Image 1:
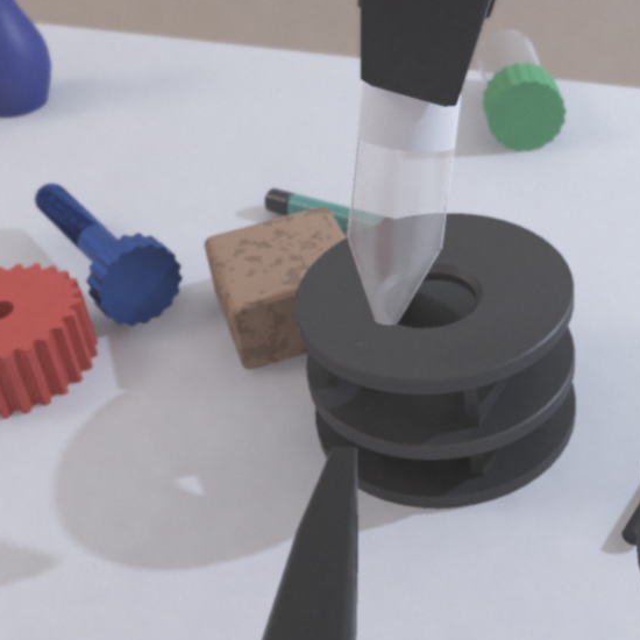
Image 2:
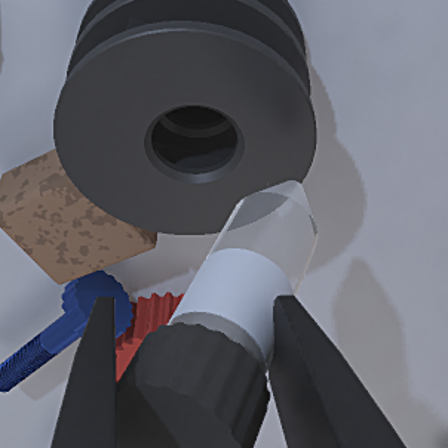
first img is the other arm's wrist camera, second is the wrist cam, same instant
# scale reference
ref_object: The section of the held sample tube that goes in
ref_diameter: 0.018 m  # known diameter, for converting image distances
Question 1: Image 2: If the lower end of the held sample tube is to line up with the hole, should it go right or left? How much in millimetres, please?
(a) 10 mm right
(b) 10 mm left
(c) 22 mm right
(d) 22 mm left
d
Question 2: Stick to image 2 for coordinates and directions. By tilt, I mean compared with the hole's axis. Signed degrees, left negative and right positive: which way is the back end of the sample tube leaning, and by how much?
-18°
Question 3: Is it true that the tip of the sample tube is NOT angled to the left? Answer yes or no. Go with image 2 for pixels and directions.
yes
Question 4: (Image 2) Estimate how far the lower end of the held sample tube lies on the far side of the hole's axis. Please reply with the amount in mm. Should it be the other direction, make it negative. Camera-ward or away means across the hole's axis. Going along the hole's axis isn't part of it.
5
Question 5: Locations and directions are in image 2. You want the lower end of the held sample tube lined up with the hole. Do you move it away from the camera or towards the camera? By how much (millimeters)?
5 mm towards
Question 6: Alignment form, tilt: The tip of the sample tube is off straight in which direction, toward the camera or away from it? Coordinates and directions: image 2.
The tip is off straight by 9° away from the camera.
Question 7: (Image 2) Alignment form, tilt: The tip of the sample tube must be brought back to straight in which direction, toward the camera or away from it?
The tip must be brought back 9° toward the camera.
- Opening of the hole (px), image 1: [428, 294]
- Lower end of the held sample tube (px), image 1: [386, 320]
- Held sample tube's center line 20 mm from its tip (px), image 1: [397, 222]
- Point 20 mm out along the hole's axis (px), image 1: [420, 216]
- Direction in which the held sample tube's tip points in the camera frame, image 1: [-0.11, 0.95, 0.30]
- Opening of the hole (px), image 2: [194, 145]
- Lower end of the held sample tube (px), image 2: [293, 189]
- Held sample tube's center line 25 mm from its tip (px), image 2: [261, 254]
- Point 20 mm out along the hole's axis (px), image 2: [190, 204]
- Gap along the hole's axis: 10 mm
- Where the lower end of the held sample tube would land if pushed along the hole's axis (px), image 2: [290, 159]
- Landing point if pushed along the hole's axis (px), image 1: [391, 360]
